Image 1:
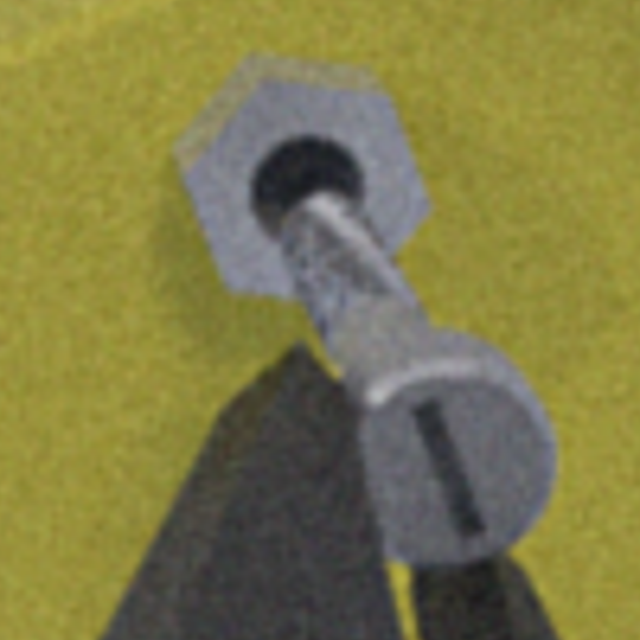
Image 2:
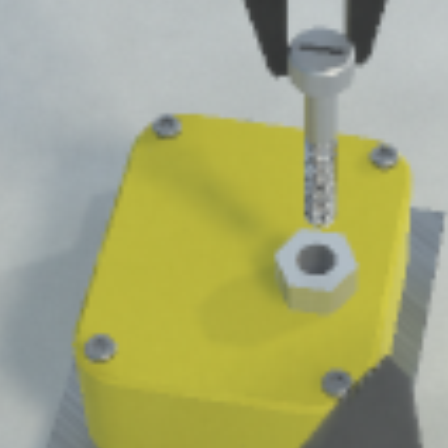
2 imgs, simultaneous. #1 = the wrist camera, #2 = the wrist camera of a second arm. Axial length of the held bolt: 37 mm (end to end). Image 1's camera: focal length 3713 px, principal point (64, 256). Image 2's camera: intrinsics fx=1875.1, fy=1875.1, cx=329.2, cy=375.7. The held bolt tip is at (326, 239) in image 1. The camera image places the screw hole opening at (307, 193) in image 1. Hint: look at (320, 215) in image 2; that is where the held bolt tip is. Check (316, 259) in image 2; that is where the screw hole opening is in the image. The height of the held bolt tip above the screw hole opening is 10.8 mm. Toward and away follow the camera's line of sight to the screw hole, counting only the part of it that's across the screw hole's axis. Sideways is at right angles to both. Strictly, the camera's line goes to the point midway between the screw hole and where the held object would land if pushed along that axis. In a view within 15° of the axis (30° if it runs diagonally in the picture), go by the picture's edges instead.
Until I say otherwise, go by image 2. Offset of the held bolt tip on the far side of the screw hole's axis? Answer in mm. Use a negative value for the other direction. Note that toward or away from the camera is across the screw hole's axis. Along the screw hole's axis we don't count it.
0.3
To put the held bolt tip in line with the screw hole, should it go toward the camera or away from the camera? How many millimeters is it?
toward, 0.3 mm
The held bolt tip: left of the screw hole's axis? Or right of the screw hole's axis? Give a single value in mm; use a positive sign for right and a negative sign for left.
0.6
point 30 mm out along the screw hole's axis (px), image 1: (394, 355)
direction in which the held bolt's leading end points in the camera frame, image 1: [-0.07, -0.27, 0.96]
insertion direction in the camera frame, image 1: [-0.07, -0.27, 0.96]
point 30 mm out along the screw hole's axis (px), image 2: (316, 134)
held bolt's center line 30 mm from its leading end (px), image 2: (321, 82)
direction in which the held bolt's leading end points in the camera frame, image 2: [-0.01, 0.57, 0.82]
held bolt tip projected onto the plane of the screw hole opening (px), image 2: (319, 258)
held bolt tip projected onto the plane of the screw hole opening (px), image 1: (298, 186)
